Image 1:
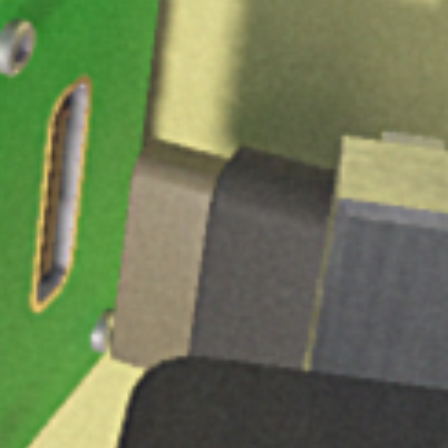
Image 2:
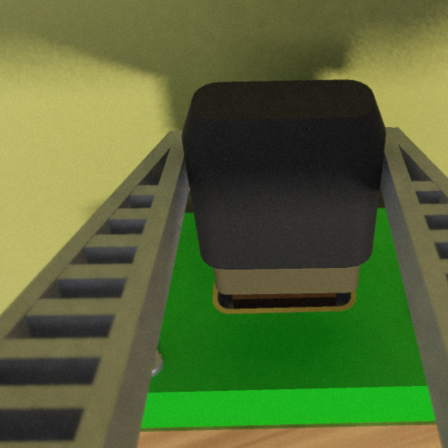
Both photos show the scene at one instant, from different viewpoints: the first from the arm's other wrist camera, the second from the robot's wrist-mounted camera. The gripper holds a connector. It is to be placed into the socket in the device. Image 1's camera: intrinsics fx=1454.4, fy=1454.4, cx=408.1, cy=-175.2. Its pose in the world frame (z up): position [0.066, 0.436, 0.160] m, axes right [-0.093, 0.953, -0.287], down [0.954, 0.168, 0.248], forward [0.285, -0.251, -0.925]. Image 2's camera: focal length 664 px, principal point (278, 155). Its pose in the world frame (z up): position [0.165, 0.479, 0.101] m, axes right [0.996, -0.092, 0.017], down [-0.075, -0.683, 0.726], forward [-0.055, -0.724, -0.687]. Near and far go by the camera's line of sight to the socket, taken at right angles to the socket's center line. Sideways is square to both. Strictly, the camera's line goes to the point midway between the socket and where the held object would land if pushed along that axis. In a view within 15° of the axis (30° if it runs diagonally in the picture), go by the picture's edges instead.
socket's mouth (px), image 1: (61, 195)
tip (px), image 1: (132, 249)
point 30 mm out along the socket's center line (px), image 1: (305, 276)
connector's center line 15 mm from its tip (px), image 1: (261, 287)
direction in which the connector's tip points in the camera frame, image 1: [-0.96, -0.22, 0.18]
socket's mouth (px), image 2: (284, 291)
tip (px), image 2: (286, 278)
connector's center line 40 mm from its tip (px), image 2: (283, 111)
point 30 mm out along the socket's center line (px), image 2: (281, 196)
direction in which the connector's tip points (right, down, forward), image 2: [0.02, 0.73, 0.68]
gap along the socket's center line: 11 mm
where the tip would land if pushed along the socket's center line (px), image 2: (287, 310)
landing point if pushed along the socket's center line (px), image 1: (40, 218)
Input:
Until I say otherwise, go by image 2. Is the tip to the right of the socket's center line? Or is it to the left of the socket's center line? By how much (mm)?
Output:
right, 1 mm
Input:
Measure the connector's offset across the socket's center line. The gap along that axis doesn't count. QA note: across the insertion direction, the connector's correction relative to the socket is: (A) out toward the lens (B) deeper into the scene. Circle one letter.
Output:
B
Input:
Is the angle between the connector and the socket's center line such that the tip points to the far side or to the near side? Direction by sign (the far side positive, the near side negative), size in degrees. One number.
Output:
-3.3
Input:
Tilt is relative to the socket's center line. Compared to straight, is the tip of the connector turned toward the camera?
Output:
Yes
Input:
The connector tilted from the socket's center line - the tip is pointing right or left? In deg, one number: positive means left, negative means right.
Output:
-0.1
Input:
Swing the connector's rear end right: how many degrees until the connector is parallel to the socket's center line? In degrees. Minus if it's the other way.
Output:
0.1
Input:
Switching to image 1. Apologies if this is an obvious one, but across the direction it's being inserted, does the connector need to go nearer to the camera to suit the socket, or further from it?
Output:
further
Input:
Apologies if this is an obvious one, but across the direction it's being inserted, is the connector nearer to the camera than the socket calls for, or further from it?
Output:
nearer
